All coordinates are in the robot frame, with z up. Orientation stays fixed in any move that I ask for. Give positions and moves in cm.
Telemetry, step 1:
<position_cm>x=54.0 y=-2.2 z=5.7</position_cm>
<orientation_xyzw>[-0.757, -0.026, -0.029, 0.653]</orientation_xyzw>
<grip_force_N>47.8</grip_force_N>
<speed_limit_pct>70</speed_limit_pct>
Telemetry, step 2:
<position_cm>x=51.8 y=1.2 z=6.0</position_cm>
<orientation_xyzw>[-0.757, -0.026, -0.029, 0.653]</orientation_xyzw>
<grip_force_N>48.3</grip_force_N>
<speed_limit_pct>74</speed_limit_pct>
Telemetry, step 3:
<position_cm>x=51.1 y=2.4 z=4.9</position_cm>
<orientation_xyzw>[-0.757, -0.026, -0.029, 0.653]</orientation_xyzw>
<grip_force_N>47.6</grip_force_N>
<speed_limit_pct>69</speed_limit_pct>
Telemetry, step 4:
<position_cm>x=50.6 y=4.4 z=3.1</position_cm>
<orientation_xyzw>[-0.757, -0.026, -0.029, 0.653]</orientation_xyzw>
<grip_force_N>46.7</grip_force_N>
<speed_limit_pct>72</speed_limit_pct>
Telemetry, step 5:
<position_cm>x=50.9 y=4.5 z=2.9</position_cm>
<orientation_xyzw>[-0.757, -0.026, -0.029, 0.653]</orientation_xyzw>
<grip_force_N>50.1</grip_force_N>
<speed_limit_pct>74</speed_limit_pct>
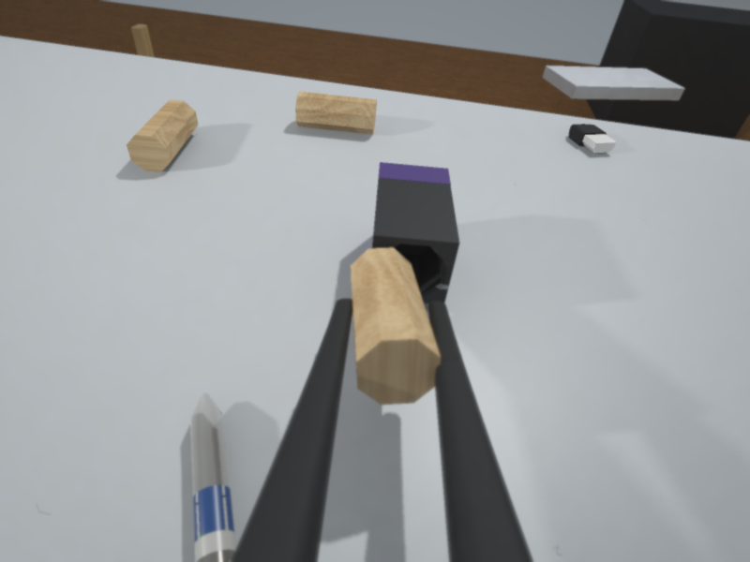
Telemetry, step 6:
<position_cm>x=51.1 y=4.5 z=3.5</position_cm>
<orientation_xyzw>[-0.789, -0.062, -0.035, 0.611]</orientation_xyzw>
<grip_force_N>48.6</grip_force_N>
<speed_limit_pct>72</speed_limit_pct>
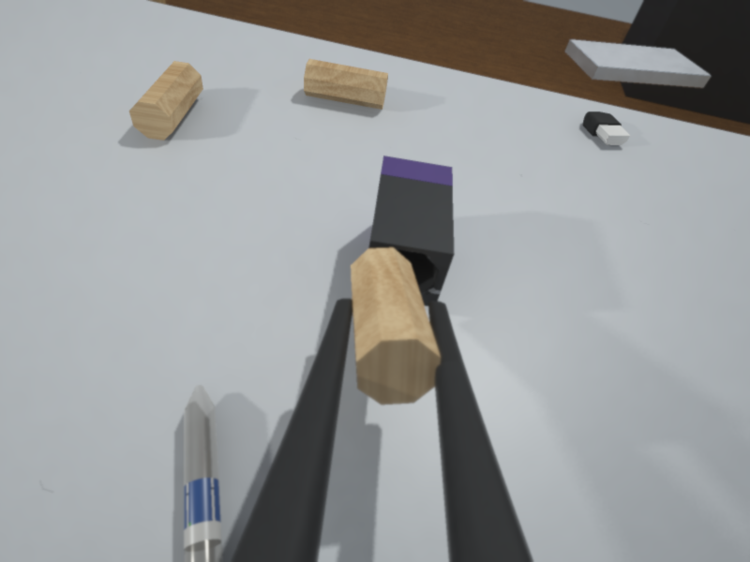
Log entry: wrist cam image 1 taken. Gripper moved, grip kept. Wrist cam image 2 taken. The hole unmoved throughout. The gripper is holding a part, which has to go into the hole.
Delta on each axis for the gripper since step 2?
x=-0.7 y=3.3 z=-2.5
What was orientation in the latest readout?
[-0.789, -0.062, -0.035, 0.611]
